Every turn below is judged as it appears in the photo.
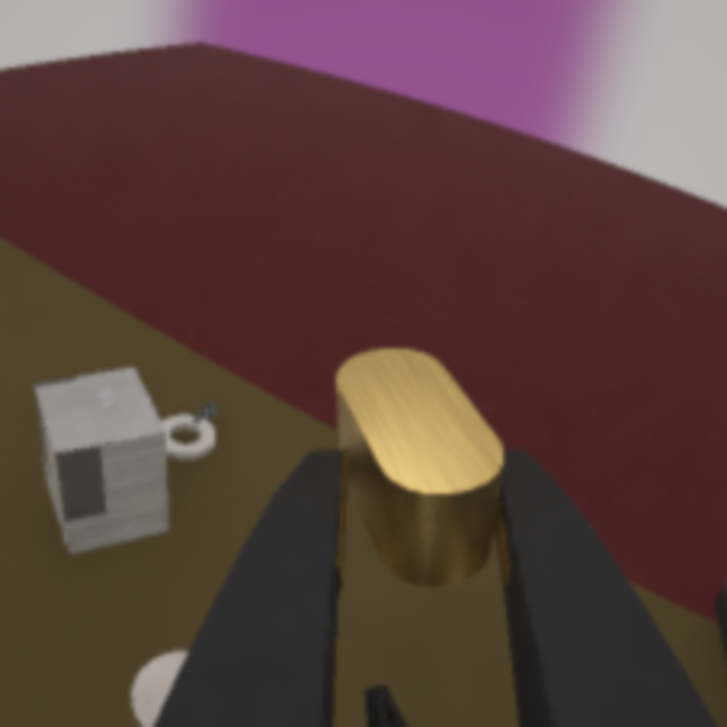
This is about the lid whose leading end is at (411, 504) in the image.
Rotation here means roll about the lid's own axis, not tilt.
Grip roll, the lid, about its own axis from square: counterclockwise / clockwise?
Counterclockwise
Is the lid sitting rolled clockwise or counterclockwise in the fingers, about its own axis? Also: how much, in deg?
Counterclockwise, 19°
